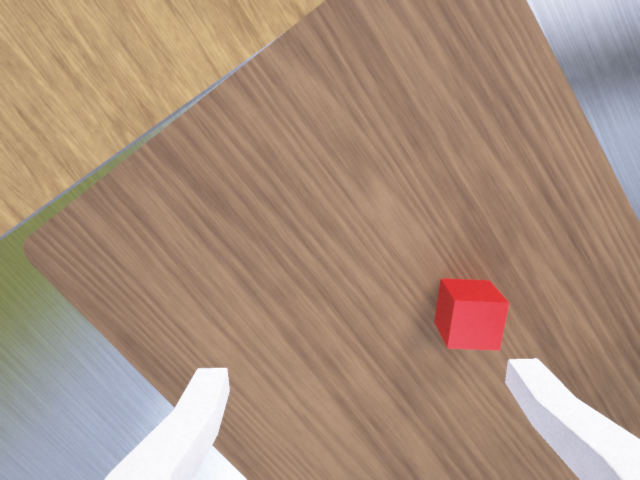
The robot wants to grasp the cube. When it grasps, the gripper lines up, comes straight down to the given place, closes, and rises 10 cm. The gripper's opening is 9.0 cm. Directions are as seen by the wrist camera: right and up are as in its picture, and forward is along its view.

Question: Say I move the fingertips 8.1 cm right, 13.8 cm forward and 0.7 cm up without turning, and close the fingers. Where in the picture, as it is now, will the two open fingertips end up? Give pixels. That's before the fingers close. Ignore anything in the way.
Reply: (402, 301) and (546, 297)

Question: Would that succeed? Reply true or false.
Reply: true
